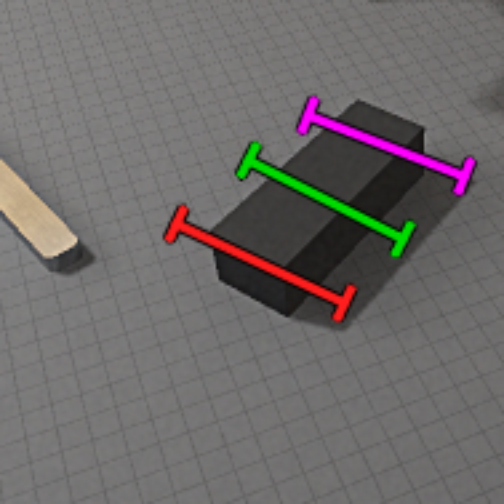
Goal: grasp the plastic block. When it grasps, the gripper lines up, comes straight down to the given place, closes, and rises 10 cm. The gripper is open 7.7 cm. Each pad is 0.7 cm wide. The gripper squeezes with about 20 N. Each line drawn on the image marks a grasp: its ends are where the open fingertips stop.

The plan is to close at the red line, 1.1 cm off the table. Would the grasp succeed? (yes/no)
yes
